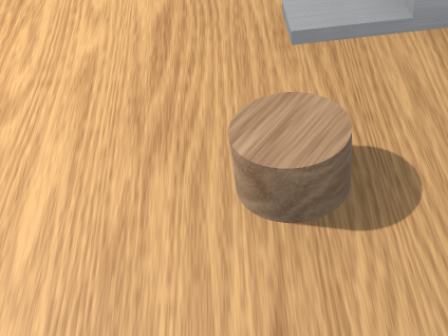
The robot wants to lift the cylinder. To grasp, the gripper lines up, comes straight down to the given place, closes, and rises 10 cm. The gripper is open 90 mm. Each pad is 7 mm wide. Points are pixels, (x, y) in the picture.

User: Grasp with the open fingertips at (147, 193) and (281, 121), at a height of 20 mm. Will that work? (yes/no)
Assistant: no
